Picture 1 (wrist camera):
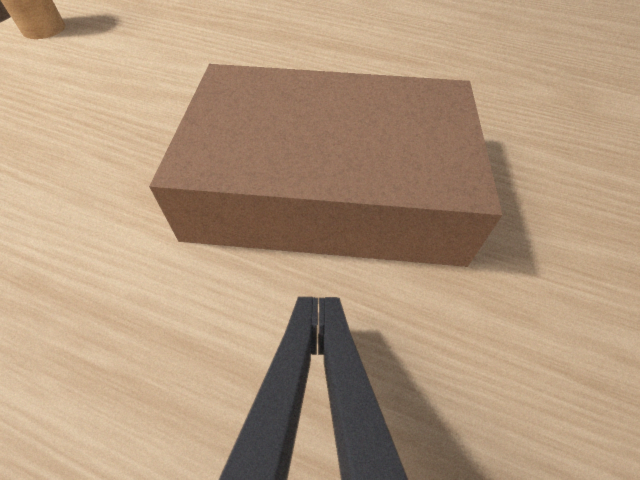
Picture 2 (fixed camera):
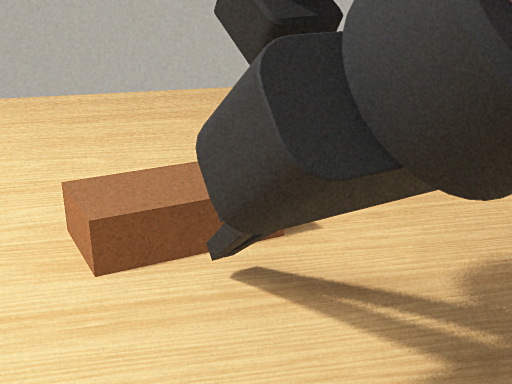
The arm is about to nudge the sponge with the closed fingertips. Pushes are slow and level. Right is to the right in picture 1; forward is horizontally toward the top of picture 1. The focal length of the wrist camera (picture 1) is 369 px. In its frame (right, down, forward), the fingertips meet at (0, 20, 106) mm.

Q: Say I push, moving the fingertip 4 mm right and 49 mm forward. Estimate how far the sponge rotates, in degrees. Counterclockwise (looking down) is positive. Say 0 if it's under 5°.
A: 0

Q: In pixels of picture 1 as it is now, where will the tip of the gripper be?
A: (329, 184)

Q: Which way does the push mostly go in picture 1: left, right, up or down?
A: up

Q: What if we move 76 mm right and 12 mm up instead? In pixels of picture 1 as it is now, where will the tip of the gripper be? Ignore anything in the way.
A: (607, 294)

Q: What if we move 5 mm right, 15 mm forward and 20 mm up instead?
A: (336, 227)
